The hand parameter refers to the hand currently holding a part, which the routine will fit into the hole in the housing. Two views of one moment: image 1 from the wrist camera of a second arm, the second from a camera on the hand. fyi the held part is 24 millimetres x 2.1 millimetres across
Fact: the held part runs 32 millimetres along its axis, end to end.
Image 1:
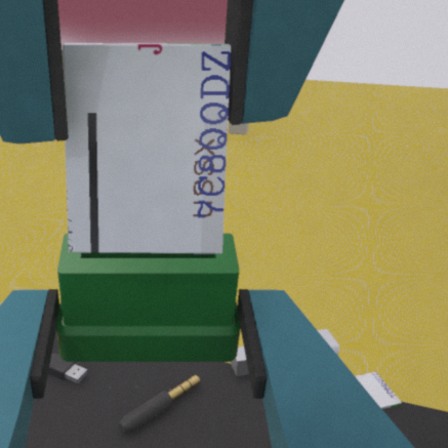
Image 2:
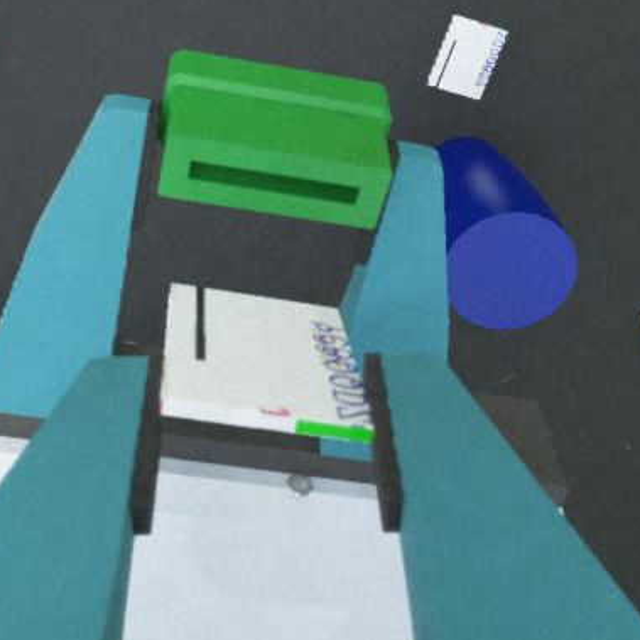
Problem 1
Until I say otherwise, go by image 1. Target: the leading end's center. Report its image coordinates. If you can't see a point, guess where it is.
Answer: [145, 250]
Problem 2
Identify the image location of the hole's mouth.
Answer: [148, 252]
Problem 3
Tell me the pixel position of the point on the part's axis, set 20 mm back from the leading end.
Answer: [145, 126]
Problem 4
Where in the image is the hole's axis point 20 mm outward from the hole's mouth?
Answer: [148, 162]
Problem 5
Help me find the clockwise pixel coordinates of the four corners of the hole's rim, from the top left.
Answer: [82, 246], [214, 246], [216, 258], [80, 258]
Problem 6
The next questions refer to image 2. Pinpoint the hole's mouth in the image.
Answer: [274, 183]
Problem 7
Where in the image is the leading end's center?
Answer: [253, 302]
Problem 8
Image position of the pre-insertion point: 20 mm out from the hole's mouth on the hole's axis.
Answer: [275, 273]
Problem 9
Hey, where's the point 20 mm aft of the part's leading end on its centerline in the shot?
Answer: [262, 369]
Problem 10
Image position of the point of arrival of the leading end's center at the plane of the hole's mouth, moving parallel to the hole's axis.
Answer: [254, 249]
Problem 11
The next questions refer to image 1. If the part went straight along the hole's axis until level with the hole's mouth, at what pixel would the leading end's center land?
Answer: [145, 303]
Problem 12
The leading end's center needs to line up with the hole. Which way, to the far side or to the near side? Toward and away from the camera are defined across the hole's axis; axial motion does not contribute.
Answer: Far side
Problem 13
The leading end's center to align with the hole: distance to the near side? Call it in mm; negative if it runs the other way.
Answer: -12.8
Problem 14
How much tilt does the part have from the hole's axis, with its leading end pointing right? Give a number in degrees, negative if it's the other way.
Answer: 0
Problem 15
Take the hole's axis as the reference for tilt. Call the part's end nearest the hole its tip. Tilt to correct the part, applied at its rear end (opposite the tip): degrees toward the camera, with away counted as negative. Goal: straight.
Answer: 19°
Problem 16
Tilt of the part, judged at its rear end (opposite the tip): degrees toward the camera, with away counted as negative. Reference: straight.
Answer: -19°
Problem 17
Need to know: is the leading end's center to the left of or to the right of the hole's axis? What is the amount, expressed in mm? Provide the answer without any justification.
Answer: 0.5 mm left
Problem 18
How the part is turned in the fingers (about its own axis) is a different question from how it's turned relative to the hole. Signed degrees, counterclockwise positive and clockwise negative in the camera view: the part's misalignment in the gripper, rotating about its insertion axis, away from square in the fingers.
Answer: -12°
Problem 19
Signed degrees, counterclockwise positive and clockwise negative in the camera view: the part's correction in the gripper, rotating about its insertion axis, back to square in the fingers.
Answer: 12°
